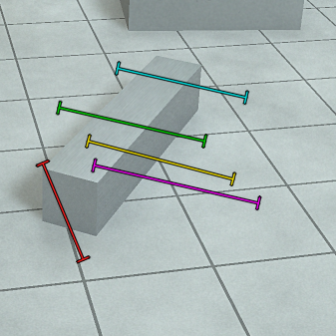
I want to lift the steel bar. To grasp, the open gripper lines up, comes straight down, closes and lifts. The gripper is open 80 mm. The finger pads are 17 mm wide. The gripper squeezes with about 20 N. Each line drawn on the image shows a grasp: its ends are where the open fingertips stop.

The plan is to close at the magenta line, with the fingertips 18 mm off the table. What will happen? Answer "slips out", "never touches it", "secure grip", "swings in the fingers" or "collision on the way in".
collision on the way in
